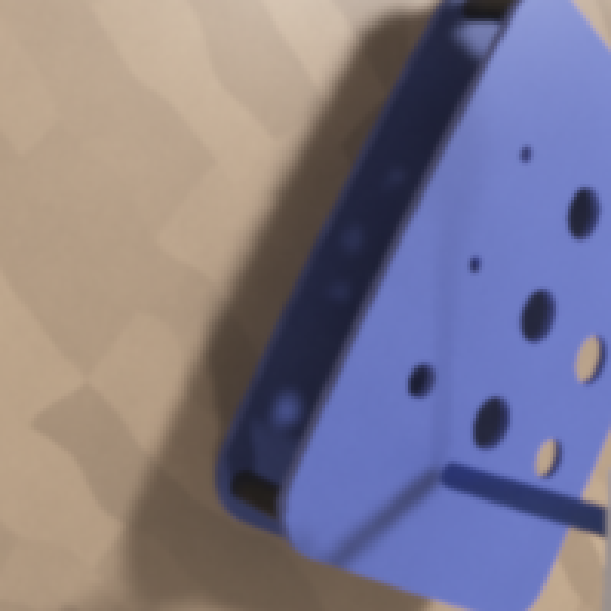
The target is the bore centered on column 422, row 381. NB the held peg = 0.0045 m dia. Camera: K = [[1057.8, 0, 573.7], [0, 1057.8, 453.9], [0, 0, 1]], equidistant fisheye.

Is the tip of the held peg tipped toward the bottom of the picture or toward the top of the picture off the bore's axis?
Down
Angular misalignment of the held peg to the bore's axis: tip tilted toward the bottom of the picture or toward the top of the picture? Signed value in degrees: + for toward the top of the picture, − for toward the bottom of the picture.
-3.2
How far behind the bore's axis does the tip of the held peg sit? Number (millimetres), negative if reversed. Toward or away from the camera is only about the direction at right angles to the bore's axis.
+11.3
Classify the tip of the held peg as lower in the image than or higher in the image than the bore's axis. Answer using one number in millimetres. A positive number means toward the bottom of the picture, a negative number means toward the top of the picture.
+12.2
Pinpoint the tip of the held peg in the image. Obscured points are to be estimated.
(449, 474)
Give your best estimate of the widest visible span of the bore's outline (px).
37
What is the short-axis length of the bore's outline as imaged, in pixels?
24
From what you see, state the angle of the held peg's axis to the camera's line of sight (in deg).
51.8
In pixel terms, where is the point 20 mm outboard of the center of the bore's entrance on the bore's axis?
(523, 414)
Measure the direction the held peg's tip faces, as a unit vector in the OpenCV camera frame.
[-0.82, -0.22, 0.53]
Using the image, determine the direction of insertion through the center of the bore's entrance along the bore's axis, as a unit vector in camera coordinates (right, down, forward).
[-0.80, -0.27, 0.54]
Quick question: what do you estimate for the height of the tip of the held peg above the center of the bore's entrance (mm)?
2.0
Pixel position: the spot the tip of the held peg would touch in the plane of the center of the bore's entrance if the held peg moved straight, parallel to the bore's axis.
(440, 471)
